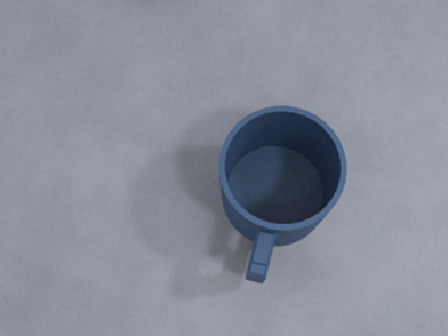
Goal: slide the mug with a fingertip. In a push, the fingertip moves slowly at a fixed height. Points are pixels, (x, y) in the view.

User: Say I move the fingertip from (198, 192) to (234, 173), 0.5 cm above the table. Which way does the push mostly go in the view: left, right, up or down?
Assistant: right

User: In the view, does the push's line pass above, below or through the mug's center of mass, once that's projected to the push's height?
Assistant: Above it

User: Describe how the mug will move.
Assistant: It slides, and turns clockwise by about 20° (seen from above).
